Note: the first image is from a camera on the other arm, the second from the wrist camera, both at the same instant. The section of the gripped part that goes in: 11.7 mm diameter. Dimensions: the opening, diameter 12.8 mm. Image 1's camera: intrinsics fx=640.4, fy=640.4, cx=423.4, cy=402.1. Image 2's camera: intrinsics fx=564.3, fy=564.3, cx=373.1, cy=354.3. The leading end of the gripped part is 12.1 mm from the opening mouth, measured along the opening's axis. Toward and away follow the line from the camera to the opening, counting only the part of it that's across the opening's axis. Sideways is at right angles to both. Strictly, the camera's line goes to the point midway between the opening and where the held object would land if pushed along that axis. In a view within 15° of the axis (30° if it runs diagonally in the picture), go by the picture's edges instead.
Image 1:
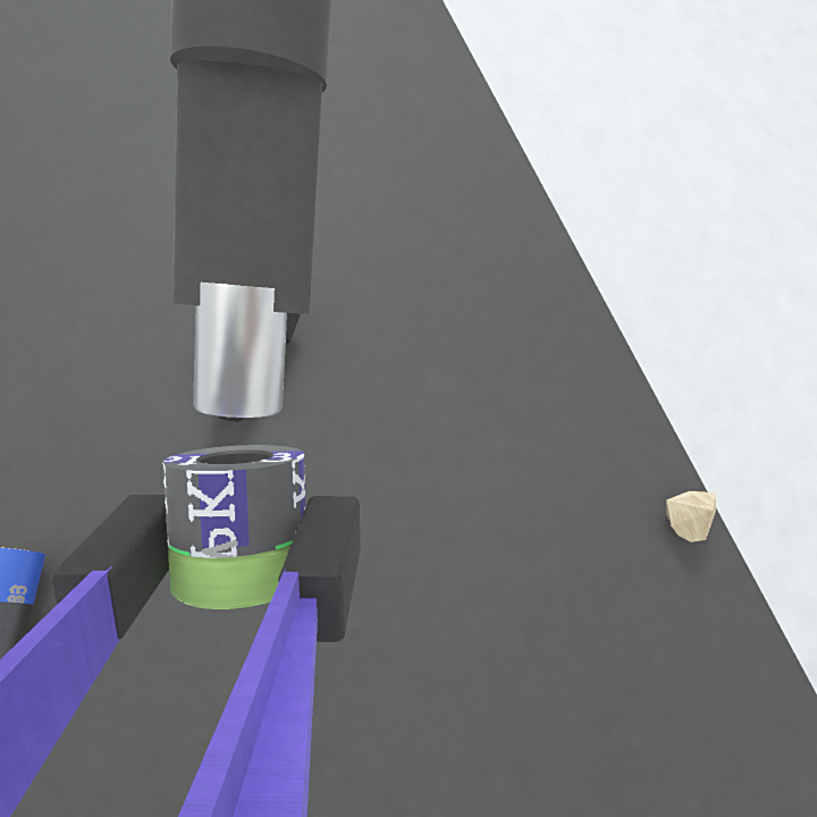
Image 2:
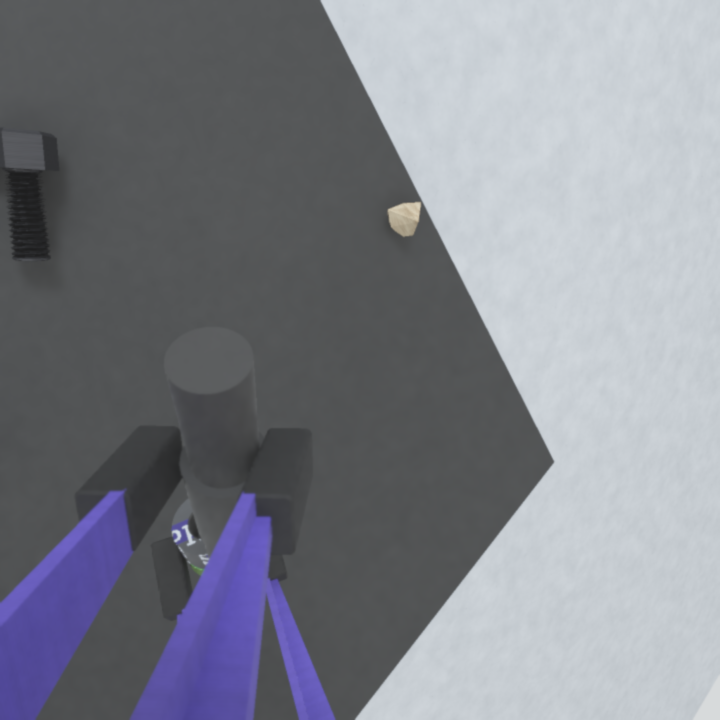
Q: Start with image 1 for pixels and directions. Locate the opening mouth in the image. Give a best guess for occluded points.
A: (235, 456)
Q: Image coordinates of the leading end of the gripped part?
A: (238, 409)
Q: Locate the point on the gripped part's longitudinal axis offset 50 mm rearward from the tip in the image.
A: (253, 13)
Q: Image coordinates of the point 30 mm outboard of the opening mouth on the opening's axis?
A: (228, 290)
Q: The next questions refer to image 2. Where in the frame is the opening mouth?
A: (206, 521)
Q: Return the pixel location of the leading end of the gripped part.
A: (244, 574)
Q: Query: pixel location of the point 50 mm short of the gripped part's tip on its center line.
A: (233, 507)
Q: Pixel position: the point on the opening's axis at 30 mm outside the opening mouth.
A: (186, 481)
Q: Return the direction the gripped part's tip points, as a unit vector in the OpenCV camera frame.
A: [-0.12, 0.63, 0.76]
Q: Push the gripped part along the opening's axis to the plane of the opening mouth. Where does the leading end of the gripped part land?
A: (250, 587)
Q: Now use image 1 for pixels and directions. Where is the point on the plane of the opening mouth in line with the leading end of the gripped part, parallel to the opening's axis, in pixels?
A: (242, 495)
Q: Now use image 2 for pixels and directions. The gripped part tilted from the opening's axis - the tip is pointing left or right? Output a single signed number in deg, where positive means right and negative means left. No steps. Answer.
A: -4.8
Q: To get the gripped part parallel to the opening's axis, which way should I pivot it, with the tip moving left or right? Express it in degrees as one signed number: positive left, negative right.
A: -4.8
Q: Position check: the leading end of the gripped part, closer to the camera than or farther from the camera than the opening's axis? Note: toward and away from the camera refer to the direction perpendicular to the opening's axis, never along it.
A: Closer
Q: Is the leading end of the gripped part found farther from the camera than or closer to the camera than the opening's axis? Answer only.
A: Closer
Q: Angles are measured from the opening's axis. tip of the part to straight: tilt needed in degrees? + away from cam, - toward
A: -4.5°
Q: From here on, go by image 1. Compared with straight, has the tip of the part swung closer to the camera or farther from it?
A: farther
